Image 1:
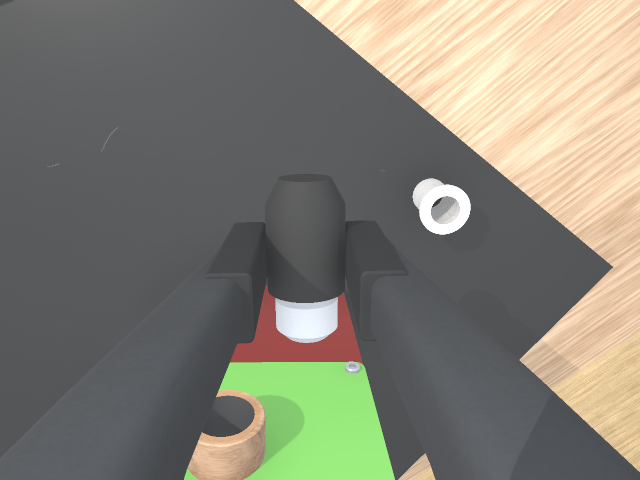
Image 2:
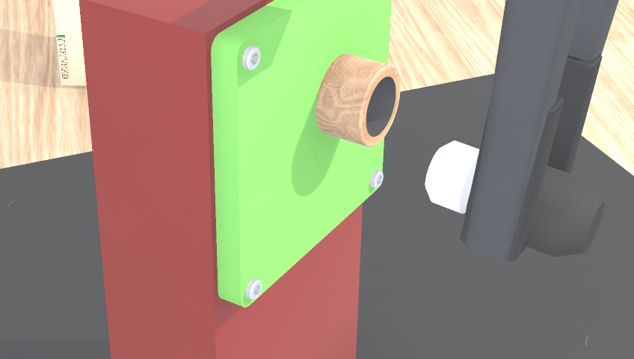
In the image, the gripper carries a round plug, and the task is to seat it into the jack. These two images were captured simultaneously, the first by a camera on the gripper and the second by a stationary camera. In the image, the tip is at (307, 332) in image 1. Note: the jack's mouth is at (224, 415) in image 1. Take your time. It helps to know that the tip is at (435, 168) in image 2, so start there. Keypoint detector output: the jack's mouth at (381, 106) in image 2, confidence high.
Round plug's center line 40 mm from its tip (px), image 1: (305, 197)
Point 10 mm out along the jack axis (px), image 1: (223, 388)
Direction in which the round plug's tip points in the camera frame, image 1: [0.01, 0.96, 0.28]
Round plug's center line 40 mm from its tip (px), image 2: (574, 220)
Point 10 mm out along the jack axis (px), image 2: (411, 115)
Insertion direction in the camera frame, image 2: [-0.85, -0.28, 0.44]
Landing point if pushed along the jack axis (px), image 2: (339, 138)
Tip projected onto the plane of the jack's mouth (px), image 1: (303, 415)
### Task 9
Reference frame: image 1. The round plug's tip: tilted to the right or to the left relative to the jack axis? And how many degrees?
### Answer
Right, 2 deg
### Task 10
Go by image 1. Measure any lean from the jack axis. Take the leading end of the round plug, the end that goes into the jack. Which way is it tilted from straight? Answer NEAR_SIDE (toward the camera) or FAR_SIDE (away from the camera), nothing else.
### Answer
NEAR_SIDE
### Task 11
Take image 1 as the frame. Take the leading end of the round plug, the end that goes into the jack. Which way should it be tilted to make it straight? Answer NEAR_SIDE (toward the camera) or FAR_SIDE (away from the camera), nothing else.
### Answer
FAR_SIDE
